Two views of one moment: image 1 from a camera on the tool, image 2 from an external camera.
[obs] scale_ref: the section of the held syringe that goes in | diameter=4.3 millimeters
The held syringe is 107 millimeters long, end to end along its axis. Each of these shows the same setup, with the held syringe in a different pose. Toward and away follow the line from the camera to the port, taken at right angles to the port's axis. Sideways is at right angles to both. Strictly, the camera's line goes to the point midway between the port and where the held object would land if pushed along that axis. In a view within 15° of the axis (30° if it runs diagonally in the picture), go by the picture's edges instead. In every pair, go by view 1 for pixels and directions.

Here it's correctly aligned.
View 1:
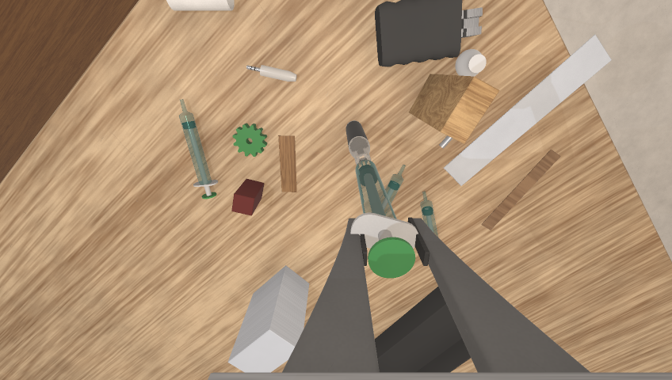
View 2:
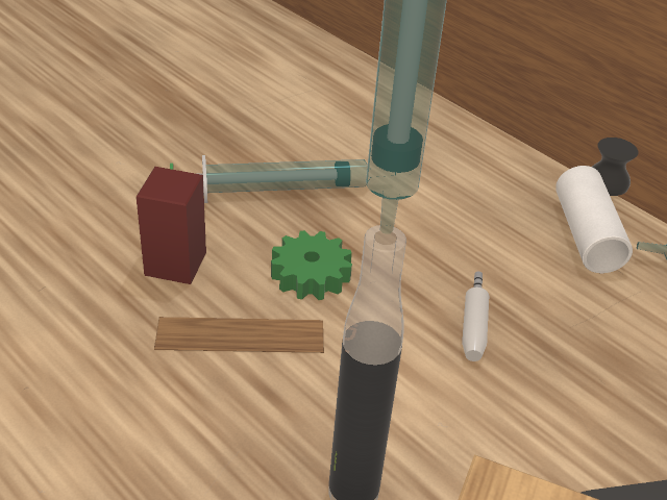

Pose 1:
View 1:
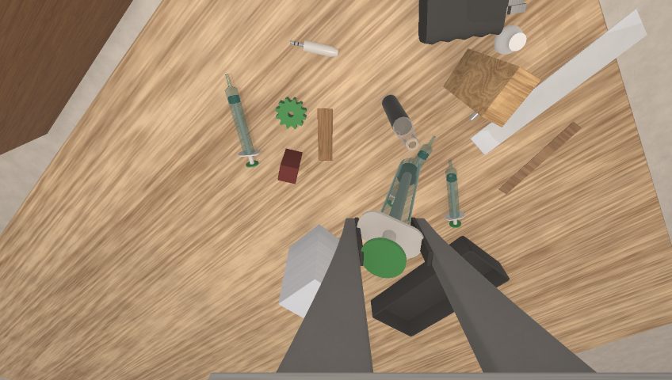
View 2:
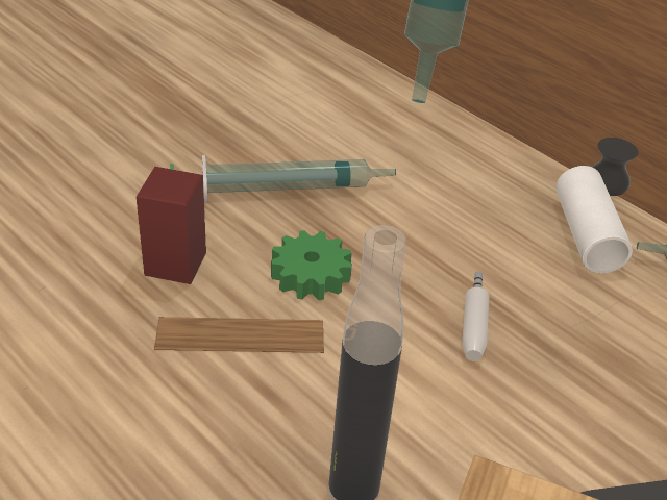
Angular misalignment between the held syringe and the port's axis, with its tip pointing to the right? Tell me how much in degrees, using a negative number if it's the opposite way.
12

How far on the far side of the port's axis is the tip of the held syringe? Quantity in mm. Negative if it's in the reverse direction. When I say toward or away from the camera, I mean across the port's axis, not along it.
-9.5
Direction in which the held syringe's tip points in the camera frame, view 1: [0.32, -0.40, 0.86]
